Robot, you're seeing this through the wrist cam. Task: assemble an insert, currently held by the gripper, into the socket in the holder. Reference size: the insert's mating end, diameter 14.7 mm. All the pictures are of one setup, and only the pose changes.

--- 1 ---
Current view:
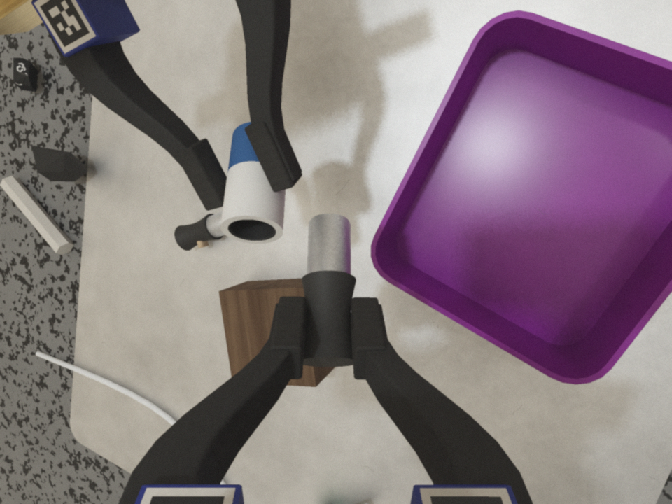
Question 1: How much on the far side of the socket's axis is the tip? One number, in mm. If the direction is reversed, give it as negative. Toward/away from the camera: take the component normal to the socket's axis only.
-9.7
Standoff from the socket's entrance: 0.2 mm

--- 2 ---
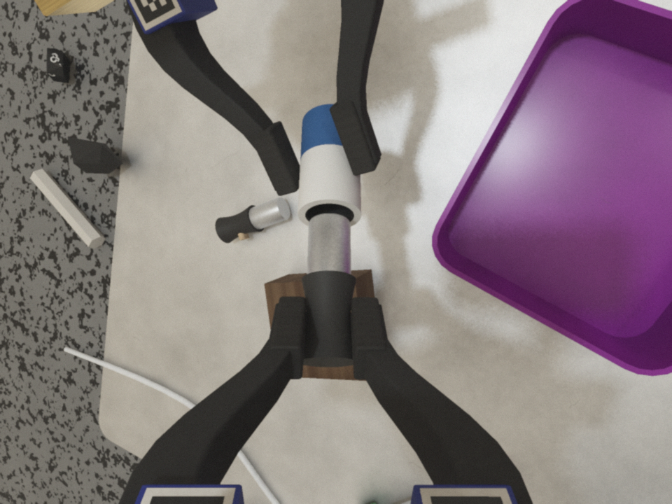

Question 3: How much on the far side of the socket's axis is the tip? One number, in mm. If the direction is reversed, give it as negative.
0.0
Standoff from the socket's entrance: 2.8 mm

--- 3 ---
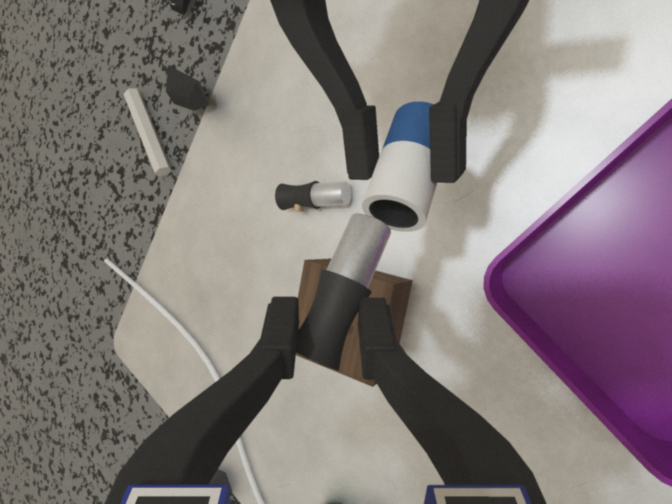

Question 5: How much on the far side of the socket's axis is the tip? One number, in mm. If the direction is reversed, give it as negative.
-0.7
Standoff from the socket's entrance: 6.3 mm

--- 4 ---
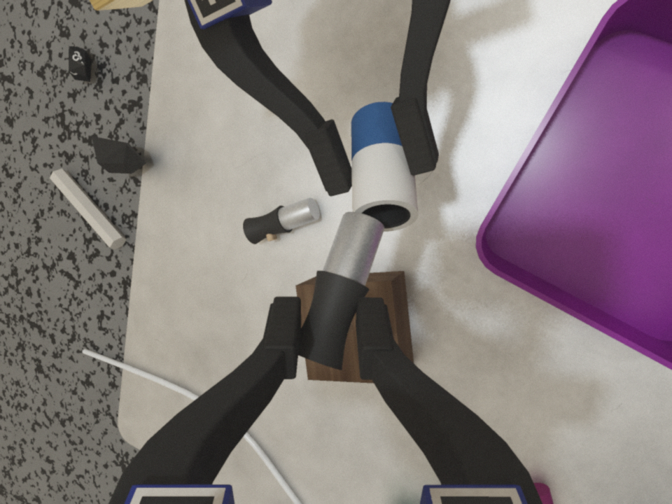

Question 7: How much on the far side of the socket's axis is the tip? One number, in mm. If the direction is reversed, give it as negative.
-3.2
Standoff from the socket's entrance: 2.8 mm

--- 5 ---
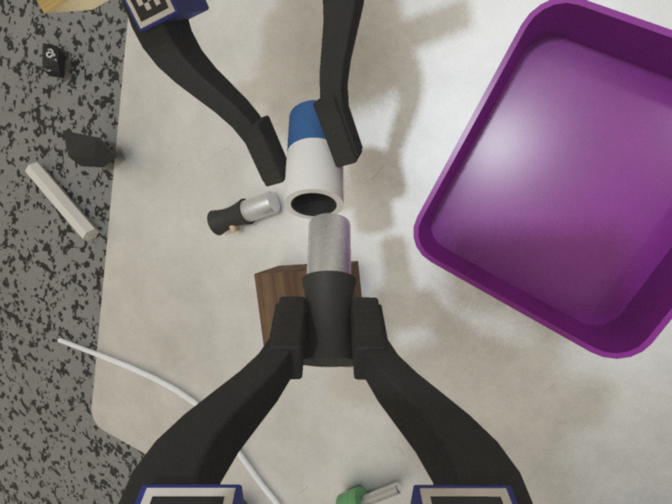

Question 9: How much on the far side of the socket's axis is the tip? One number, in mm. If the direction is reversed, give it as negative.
-6.9
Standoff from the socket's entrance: 11.1 mm

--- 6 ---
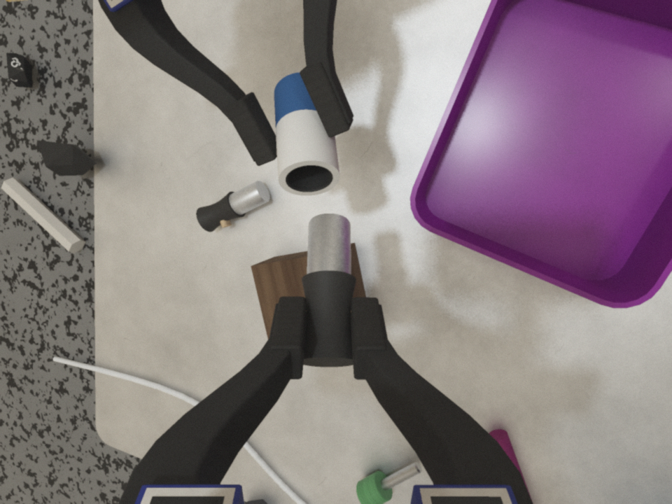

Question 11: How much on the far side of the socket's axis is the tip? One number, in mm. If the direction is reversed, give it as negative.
1.5
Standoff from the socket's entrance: 17.9 mm

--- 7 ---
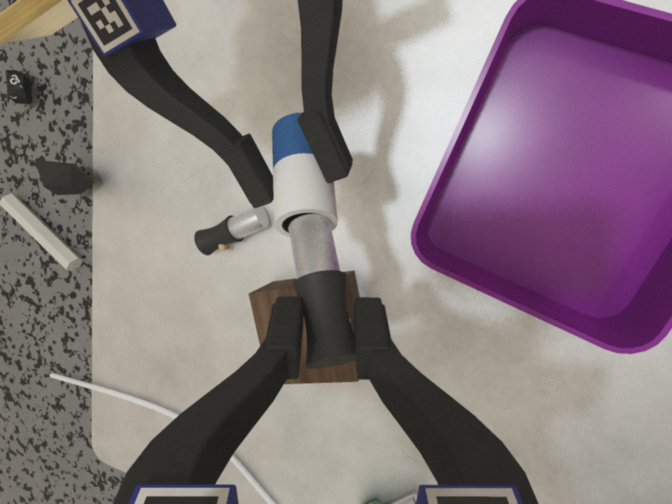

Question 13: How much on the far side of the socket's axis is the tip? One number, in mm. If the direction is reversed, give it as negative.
-2.1
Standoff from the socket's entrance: 0.9 mm

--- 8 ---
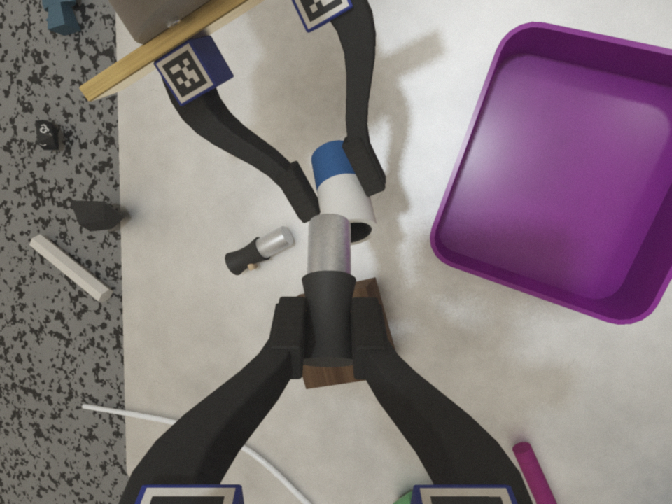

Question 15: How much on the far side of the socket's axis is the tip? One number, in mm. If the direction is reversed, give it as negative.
-27.5
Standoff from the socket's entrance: 9.3 mm
